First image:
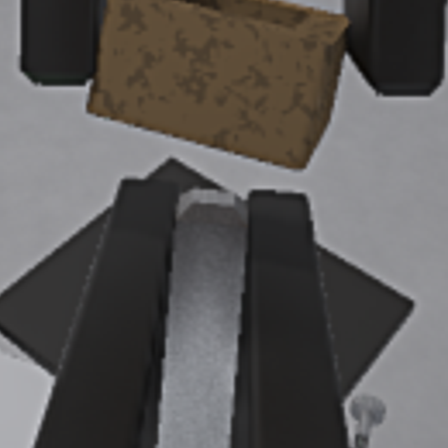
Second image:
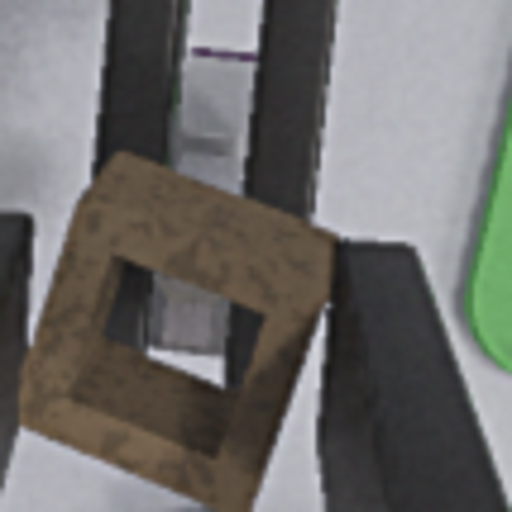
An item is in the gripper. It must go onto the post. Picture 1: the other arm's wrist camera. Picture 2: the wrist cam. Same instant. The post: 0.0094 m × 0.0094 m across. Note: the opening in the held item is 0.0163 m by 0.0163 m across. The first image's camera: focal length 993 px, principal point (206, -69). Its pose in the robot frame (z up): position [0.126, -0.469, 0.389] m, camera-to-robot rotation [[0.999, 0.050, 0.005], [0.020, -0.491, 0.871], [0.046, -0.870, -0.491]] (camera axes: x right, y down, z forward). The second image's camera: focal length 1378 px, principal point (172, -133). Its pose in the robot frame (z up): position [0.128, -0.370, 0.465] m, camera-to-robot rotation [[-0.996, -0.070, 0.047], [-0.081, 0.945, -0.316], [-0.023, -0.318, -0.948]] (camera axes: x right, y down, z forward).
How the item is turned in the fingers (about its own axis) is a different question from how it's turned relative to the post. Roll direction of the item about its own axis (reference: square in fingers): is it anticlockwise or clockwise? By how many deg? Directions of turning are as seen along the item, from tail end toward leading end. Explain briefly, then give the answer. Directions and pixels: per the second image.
Across its leading end, its midline runs from (81, 254) to (306, 343)
Square in the fingers, that would run from (76, 280) to (311, 317)
So it's rolled about 14° clockwise
Answer: 14 degrees clockwise
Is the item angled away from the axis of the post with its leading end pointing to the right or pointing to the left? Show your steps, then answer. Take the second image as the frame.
Leading end at (191, 298)
10 mm back along its center line: (173, 337)
If it were straight, that would be at (184, 340)
The difference has a component of 12.1 px to the left
At about 9.86 px/mm, that's 12.1 / 9.86 = 1.2 mm
Its tail end leans asin(1.2 / 10) = 7° that way, so its leading end points to the right
Answer: Right
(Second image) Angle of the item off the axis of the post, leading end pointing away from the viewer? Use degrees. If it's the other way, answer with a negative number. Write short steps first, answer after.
If it were straight, the item would be seen about 25° from end-on
It's seen about 25° from end-on
Its tail end leans 25 - 25 = 0°
Answer: 0
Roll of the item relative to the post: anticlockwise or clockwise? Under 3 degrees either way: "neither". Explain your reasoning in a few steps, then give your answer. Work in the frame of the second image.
Across its leading end, its midline runs from (81, 254) to (306, 343)
Matched to the post, that would run from (76, 277) to (311, 320)
So it's rolled about 12° clockwise
Answer: Clockwise
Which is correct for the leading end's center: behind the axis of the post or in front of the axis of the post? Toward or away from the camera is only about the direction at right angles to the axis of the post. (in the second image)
In front
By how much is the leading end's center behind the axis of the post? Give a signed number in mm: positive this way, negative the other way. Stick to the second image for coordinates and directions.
-9.4
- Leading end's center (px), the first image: (216, 117)
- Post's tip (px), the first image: (213, 196)
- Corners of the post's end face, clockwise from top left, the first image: (194, 188), (233, 191), (233, 205), (192, 201)
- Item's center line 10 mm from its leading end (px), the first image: (232, 39)
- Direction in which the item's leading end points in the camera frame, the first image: [-0.20, 0.98, 0.08]
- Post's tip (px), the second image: (187, 324)
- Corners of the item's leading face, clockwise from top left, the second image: (115, 147), (344, 234), (268, 449), (47, 358)
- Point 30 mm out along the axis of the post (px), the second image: (164, 461)
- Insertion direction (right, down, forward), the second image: [0.09, -0.12, 0.99]
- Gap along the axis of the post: 13.3 mm
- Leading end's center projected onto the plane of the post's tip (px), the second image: (199, 250)
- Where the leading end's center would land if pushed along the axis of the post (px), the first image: (207, 221)
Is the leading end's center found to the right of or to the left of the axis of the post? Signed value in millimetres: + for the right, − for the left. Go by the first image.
-0.5
